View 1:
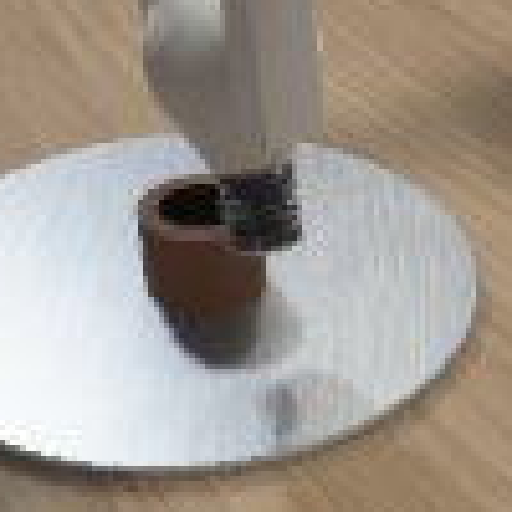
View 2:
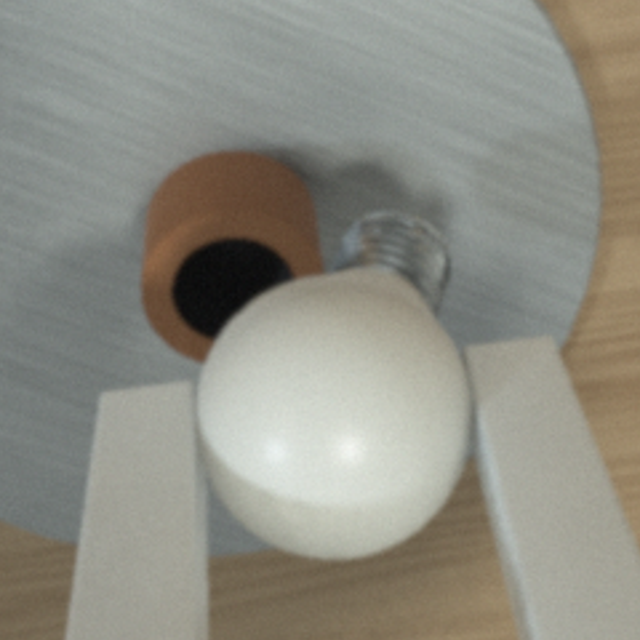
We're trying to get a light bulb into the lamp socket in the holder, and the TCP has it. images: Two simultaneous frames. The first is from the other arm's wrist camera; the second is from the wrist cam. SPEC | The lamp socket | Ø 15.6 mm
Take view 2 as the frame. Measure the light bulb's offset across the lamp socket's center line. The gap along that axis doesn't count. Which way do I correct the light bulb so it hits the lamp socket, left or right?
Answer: left

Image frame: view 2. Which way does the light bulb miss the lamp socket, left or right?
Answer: right

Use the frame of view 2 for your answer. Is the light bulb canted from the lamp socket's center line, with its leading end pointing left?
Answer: no

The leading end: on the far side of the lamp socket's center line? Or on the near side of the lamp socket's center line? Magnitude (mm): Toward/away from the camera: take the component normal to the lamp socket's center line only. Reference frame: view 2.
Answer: 3.2 mm to the near side

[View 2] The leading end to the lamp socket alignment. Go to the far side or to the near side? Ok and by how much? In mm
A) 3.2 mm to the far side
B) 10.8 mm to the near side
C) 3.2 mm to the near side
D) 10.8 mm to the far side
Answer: A
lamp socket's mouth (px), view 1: (200, 205)
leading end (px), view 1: (267, 244)
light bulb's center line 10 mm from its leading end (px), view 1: (256, 186)
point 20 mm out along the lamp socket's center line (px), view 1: (191, 102)
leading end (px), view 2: (397, 256)
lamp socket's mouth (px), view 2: (233, 291)
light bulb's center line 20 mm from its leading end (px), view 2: (359, 351)
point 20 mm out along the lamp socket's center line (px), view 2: (236, 387)
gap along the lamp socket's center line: 2.2 mm
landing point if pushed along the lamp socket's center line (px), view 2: (395, 247)
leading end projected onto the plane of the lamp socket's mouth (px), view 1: (267, 256)
